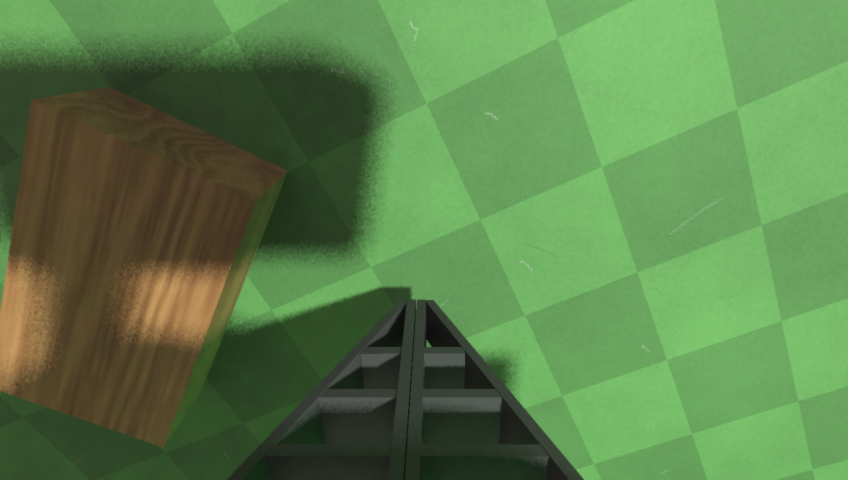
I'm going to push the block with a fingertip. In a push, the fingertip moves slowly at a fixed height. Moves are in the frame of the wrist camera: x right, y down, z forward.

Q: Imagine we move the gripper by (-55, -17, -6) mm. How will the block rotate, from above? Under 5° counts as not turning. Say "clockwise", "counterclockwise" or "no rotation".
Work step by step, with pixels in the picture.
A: The push goes from (417, 319) to (140, 240).
In the picture, it goes mostly left.
The center of mass is at (138, 279). Projected to the push's height, it's at (131, 284).
The push's line passes above the center of mass.
Pushing left, above the center of mass, turns it counterclockwise.
Answer: counterclockwise
